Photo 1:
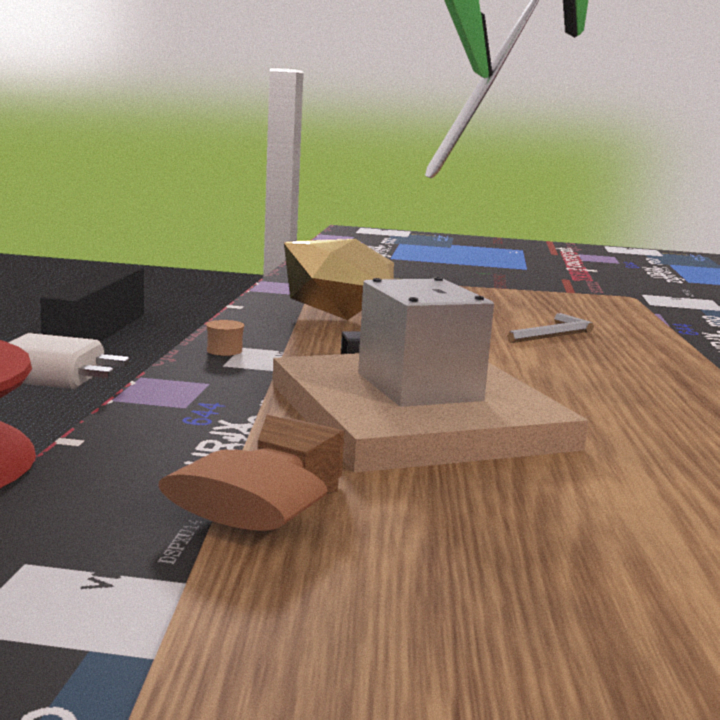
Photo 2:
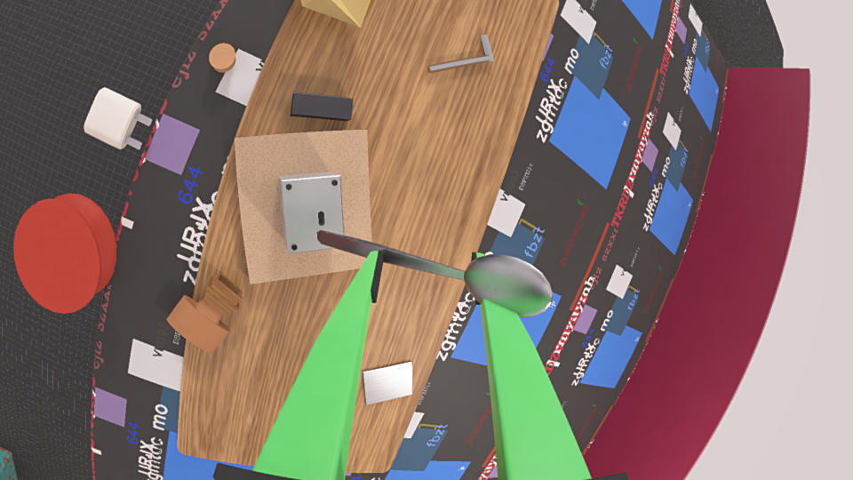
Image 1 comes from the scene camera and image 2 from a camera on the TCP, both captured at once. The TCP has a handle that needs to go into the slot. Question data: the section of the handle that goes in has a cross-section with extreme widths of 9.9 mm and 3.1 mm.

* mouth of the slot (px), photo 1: [439, 291]
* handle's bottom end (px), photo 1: [428, 177]
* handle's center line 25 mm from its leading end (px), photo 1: [455, 132]
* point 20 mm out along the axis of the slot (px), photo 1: [442, 252]
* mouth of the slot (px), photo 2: [321, 218]
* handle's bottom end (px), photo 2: [318, 235]
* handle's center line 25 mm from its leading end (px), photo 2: [344, 243]
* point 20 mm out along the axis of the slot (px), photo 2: [325, 223]
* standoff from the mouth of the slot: 56.9 mm
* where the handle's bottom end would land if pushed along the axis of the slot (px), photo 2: [307, 220]
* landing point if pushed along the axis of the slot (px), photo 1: [419, 291]
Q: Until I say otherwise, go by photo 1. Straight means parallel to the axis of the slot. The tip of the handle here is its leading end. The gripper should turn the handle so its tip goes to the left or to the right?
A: So the tip goes to the right.
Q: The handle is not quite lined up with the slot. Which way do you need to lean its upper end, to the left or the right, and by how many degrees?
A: To the left, 27°
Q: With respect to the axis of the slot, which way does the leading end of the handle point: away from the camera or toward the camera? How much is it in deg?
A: 11° toward
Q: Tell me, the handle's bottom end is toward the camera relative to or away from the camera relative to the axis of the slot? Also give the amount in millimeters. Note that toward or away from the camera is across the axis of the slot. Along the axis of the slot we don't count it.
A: 5.1 mm toward
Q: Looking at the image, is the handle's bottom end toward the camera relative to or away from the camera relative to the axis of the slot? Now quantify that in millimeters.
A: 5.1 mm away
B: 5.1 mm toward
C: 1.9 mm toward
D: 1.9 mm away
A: B
